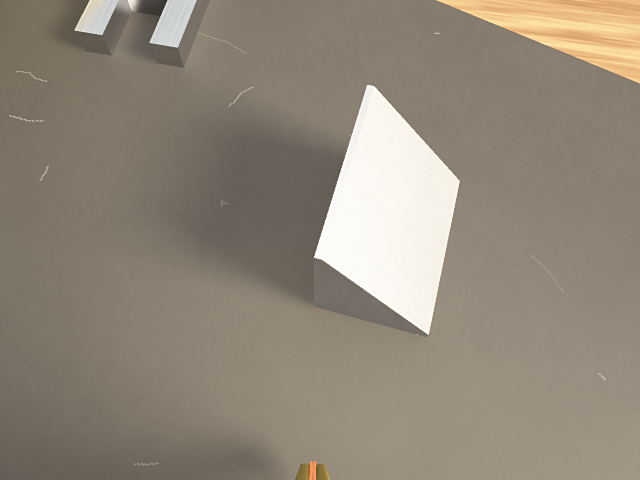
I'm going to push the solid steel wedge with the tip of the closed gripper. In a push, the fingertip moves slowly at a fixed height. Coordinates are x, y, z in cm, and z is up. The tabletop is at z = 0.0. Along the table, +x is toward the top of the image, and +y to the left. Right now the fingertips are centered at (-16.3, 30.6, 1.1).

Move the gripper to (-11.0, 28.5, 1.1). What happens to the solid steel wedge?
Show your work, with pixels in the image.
The push goes from (312, 477) to (385, 284).
In the image, it goes mostly up.
The center of mass is at (378, 219). Projected to the push's height, it's at (377, 225).
The push's line passes right of the center of mass.
Pushing up, right of the center of mass, turns it counterclockwise.
Answer: It slides, and turns counterclockwise by about 5° (seen from above).
